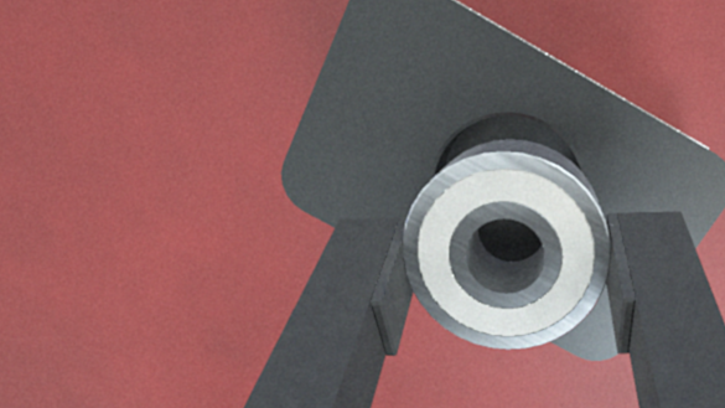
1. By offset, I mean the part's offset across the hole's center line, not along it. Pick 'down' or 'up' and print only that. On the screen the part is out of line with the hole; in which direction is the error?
down
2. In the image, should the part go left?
Yes
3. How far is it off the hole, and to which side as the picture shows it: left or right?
2.8 mm to the right
